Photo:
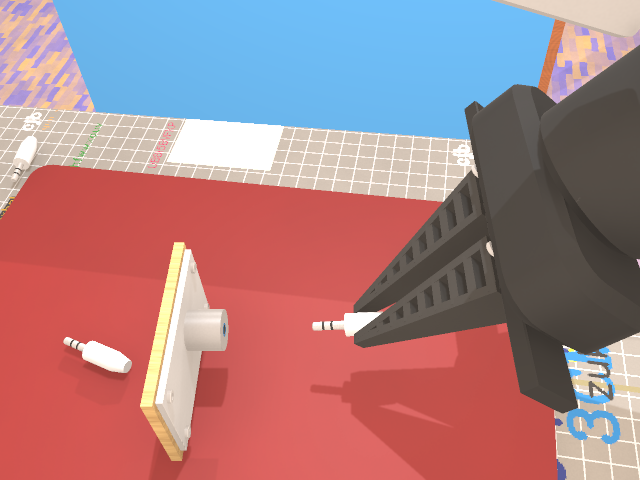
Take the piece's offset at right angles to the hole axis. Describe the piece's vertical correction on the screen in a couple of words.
Move it down

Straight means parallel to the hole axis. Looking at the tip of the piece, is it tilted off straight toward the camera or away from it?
Away

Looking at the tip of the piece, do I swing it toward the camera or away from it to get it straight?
Toward

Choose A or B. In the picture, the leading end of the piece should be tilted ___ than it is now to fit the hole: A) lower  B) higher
B
